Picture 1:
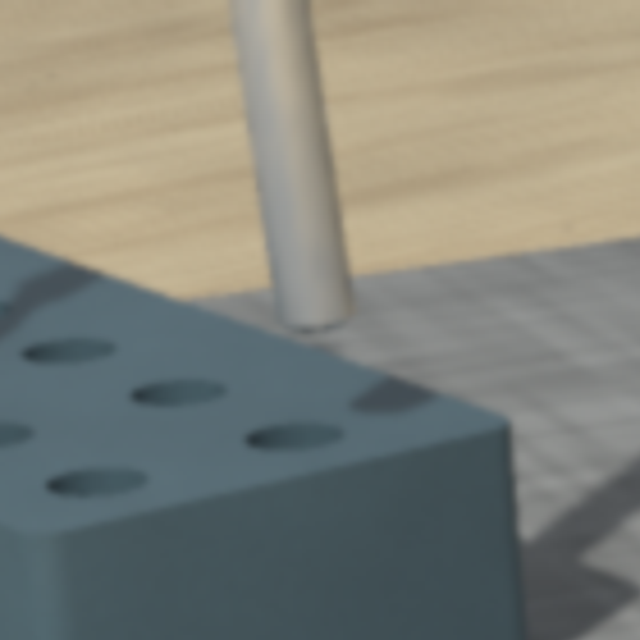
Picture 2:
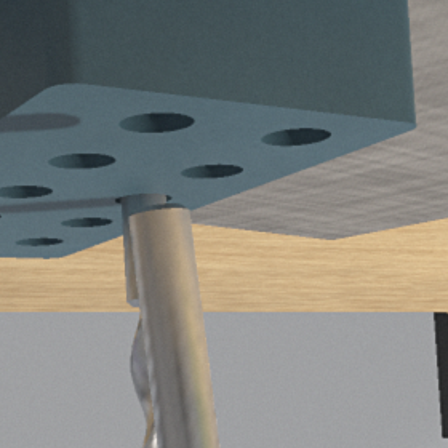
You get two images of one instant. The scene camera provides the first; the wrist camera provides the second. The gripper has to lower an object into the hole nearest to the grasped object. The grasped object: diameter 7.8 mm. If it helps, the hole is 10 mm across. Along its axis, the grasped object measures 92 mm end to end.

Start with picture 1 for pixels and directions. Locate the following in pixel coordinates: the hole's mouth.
[294, 436]
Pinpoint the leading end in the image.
[317, 322]
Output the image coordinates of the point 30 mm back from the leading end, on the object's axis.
[272, 26]
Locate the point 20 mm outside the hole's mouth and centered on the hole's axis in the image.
[276, 241]
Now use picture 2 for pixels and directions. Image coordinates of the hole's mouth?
[156, 123]
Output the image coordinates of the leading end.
[158, 208]
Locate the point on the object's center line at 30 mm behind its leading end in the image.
[188, 442]
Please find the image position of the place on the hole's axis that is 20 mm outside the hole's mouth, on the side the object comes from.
[165, 274]
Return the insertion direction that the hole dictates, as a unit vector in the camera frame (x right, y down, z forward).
[-0.06, -1.00, 0.05]
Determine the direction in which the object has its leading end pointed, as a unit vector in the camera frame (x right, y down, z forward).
[-0.13, -0.99, 0.02]
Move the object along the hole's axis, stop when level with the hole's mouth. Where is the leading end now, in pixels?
[153, 115]
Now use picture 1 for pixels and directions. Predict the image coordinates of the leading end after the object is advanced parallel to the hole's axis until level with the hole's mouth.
[328, 438]
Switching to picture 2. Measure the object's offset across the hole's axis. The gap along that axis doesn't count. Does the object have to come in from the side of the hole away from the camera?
No
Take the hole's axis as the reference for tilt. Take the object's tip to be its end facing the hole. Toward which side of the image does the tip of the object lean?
Left
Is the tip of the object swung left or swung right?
It's swung left.
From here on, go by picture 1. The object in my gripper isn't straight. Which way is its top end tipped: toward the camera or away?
Toward the camera.
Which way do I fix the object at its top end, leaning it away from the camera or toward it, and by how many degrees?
Away from the camera, 3°
